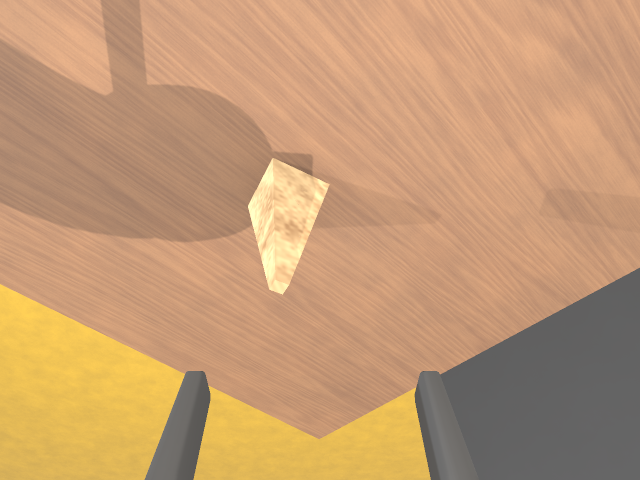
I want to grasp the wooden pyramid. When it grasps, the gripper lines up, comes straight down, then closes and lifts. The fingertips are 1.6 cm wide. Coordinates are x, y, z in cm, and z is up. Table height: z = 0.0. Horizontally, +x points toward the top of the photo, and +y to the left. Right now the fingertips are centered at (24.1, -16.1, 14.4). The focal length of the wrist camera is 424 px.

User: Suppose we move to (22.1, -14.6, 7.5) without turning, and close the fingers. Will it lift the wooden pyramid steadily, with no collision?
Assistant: Yes.
